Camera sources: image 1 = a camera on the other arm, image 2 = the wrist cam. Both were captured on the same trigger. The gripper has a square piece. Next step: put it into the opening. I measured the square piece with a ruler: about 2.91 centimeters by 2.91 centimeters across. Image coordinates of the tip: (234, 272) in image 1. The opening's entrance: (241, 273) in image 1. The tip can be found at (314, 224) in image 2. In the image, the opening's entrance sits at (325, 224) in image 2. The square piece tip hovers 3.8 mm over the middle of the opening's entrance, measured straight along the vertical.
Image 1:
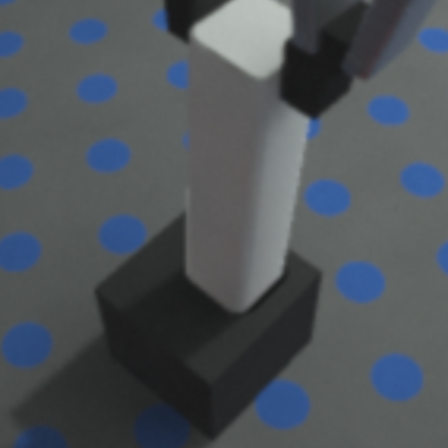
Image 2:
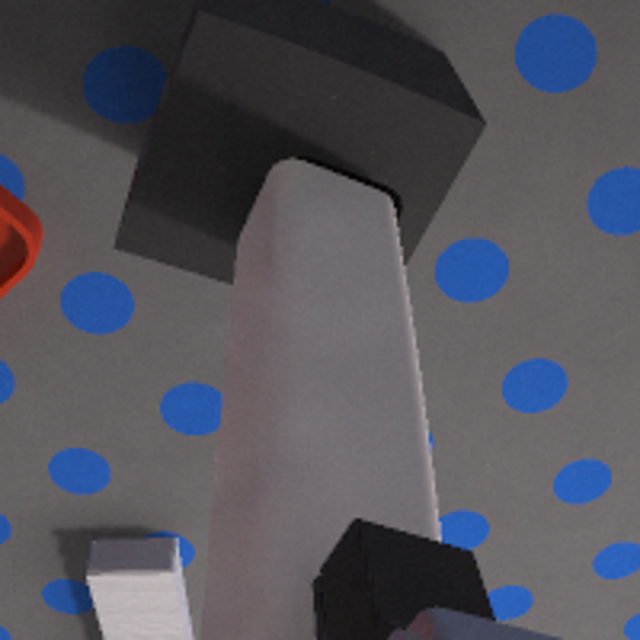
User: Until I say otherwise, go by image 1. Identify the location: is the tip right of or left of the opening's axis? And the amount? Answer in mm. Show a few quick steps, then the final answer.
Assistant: Tip at (234, 272), opening at (241, 273)
Gap along the axis ≈ 3.8 mm
Pushed straight in, it lands at (234, 277)
Its miss has a component of 6.8 px left
Scale that way ≈ 2.57 px/mm
Offset = 6.8 / 2.57 = 2.6 mm
Answer: Left, 2.6 mm
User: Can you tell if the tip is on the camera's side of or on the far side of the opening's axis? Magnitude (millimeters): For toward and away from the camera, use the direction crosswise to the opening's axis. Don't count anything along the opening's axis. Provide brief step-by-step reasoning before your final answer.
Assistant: Image 1: tip at (234, 272), opening at (241, 273)
Image 2: tip at (314, 224), opening at (325, 224)
Let g be the gap along the axis, d the offset away from image 1's camera, and s the offset to the right in image 1
s ≈ -2.7 mm
In image 1 it looks 0.6 mm out along the axis: 0.55 g + 0.83 d + 0.01 s = 0.6
In image 2 it looks -2.3 mm across the axis (right is positive): 0.98 d + 0.18 s = -2.3
Solving: g = 3.9 mm, d = -1.9 mm
Answer: Camera's side, 1.9 mm
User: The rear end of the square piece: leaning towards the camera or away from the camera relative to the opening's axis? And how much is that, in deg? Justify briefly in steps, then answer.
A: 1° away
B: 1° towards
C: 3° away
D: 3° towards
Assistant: Tip at (234, 272)
50 mm back along its center line: (241, 195)
If it were straight, that would be at (235, 189)
The difference has a component of 5.4 px towards the camera
At about 2.3 px/mm, that's 5.4 / 2.3 = 2.3 mm
Its rear end leans asin(2.3 / 50) = 3° that way, so its tip points away from the camera
Answer: D
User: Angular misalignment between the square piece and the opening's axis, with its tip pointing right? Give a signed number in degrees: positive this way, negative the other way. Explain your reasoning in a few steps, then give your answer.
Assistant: Tip at (234, 272)
50 mm back along its center line: (241, 195)
If it were straight, that would be at (235, 189)
The difference has a component of 5.9 px right
At about 2.97 px/mm, that's 5.9 / 2.97 = 2.0 mm
Its rear end leans asin(2.0 / 50) = 2° that way, so its tip points left
Answer: -2
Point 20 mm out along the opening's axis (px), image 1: (241, 244)
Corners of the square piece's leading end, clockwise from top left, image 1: (185, 273), (231, 231), (283, 270), (237, 315)
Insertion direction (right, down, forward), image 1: [-0.05, 0.67, 0.74]
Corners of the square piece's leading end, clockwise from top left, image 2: (281, 156), (395, 199), (344, 288), (237, 251)
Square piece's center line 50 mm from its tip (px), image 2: (318, 362)
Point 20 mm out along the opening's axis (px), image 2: (330, 267)
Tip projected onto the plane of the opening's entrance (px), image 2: (314, 217)
